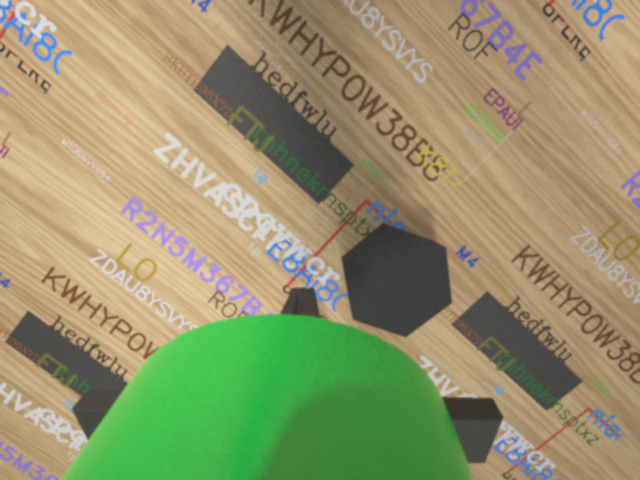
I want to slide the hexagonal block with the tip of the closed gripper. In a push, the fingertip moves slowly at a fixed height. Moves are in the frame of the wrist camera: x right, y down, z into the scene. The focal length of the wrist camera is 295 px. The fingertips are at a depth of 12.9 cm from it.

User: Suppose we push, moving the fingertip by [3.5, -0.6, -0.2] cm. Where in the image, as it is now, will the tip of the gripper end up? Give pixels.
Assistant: [384, 279]

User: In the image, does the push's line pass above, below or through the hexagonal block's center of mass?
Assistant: Through it

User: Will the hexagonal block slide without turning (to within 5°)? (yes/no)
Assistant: yes
